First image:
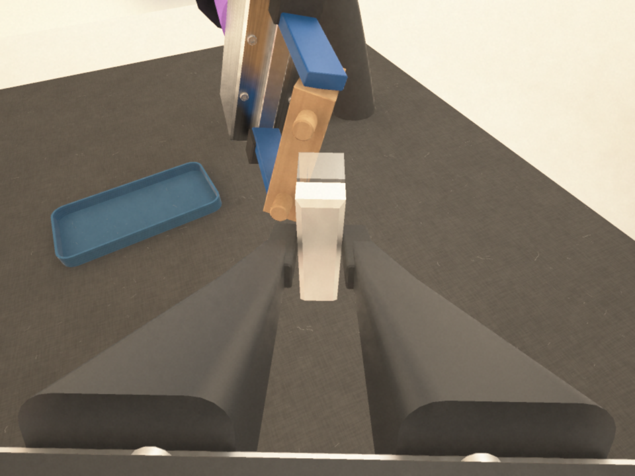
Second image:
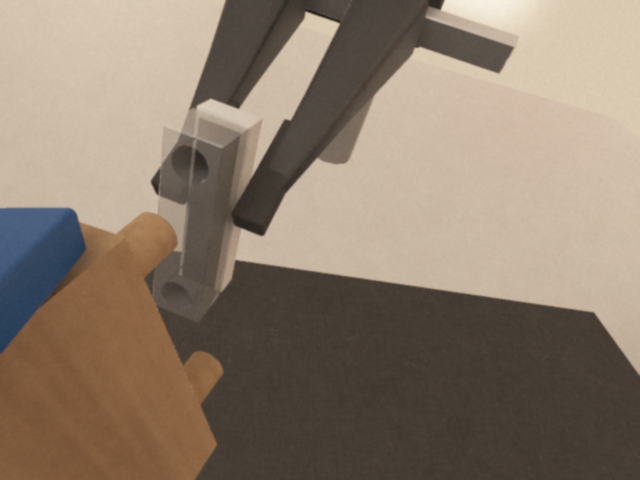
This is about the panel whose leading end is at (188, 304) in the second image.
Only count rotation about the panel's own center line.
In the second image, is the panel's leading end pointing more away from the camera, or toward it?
Away
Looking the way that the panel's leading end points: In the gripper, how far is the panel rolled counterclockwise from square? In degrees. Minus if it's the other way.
-1.3
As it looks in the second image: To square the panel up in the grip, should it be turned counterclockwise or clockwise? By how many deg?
Counterclockwise, 1.3°
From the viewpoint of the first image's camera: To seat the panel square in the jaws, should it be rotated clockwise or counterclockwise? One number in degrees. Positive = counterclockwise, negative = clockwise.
-1.3
